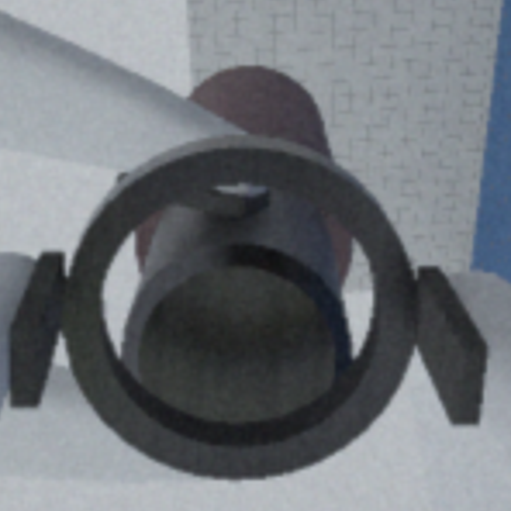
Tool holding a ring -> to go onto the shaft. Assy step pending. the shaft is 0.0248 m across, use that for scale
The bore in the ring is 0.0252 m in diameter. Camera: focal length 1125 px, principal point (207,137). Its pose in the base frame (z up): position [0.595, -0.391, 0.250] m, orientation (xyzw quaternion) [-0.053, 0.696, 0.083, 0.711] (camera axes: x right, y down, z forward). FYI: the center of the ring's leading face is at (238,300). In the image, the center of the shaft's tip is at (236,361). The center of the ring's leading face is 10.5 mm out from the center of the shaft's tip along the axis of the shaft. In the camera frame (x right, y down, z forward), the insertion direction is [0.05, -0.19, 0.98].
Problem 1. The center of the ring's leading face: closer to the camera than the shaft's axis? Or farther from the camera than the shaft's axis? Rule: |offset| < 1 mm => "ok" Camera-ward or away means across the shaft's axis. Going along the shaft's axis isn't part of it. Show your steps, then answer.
Leading end at (238,300), shaft at (236,361)
Gap along the axis ≈ 10.5 mm
Pushed straight on, it lands at (240,265)
Its miss has a component of 95.8 px closer to the camera
Scale that way ≈ 9.16 px/mm
Offset = 95.8 / 9.16 = 10.5 mm
Final answer: closer

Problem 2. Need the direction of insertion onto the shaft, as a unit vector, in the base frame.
[1.00, 0.00, -0.03]

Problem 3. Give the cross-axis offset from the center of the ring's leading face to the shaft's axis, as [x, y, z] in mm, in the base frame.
[0.0, 10.4, 0.9]

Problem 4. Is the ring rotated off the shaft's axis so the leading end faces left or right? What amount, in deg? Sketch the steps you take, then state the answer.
Leading end at (238,300)
10 mm back along its center line: (242,344)
If it were straight, that would be at (236,339)
The difference has a component of 6.9 px right
At about 11.77 px/mm, that's 6.9 / 11.77 = 0.6 mm
Its back end leans asin(0.6 / 10) = 3° that way, so its leading end points left
Final answer: 3 degrees left

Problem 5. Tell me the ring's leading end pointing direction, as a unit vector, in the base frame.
[1.00, -0.05, 0.02]

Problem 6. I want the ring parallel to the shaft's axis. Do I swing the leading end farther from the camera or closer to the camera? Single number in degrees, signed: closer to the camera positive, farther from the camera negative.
-2
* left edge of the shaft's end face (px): (137,354)
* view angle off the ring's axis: 22 degrees
